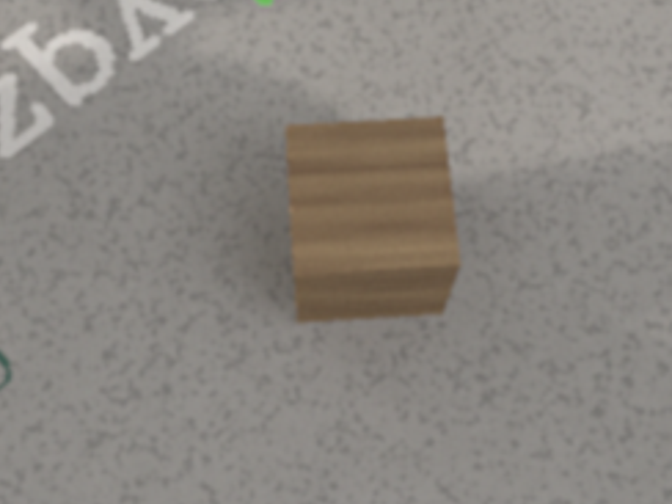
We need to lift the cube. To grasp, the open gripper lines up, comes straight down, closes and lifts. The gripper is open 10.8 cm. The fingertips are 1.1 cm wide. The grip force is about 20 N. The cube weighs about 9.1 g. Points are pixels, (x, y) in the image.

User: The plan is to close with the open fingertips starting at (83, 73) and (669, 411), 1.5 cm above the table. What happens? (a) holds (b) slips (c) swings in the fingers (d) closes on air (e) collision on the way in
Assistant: a
